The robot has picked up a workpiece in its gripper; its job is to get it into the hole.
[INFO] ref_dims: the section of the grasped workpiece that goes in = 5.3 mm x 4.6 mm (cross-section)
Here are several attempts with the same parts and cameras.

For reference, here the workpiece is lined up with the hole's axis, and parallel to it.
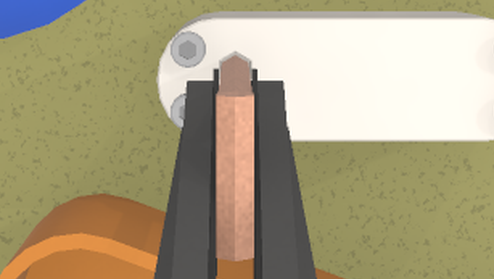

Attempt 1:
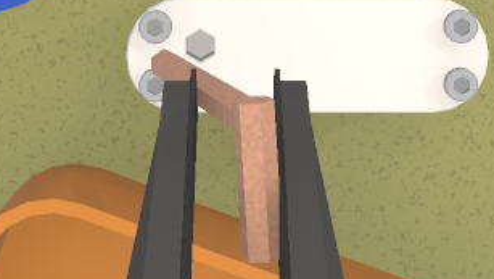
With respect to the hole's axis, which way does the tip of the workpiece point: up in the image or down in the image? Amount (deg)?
2° up
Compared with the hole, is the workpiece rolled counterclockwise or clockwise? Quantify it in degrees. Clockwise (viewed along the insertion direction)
4° counterclockwise
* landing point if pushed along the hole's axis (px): (167, 55)

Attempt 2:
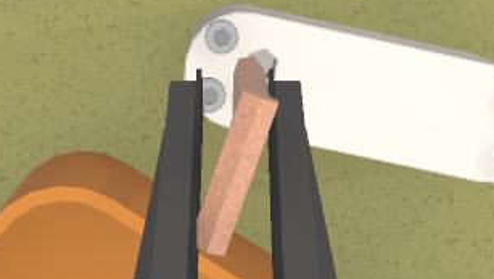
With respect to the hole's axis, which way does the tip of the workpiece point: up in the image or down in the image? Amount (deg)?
1° down
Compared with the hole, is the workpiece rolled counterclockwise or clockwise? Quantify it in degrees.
7° clockwise
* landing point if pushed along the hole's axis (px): (246, 65)

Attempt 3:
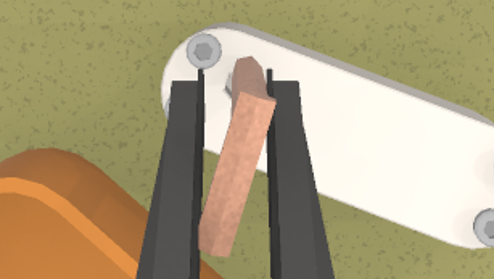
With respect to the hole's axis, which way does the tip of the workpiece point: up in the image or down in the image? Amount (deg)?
1° up
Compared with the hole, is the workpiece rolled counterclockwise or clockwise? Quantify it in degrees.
3° counterclockwise
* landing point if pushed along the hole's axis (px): (247, 70)

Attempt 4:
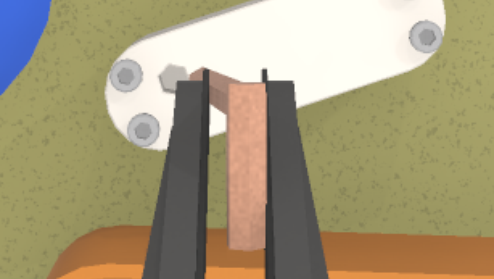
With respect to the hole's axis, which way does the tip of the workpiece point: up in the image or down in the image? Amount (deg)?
3° down
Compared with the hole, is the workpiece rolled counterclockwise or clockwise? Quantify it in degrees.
18° clockwise
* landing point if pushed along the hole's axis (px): (203, 72)

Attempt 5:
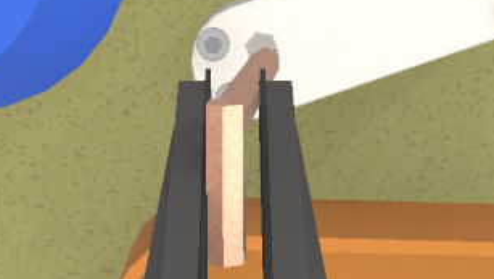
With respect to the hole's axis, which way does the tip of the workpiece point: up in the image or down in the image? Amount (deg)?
3° up
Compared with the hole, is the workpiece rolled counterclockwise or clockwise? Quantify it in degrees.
19° clockwise
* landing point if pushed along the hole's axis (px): (263, 54)

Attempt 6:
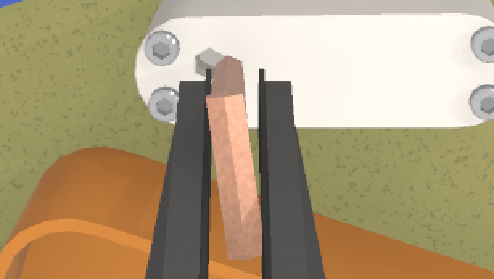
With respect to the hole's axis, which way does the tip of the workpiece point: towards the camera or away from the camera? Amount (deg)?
17° away
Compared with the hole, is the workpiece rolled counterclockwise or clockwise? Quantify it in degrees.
6° counterclockwise
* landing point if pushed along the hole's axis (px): (230, 65)

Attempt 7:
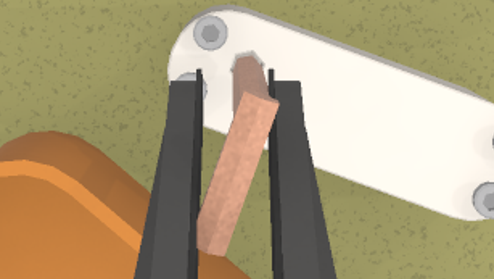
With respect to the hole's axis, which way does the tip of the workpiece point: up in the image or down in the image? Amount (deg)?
0°
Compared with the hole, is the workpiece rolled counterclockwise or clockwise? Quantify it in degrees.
0°
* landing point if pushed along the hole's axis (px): (246, 67)
